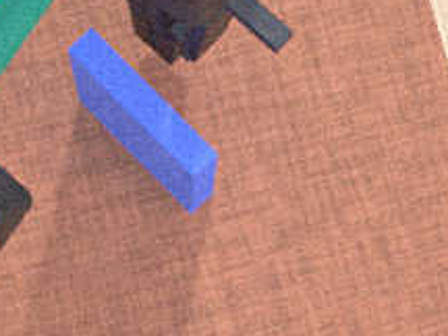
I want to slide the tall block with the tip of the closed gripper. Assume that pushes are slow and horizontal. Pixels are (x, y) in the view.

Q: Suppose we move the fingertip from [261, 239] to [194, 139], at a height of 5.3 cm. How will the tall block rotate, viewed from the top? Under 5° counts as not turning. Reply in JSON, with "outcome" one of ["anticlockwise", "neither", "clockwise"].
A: {"outcome": "anticlockwise"}
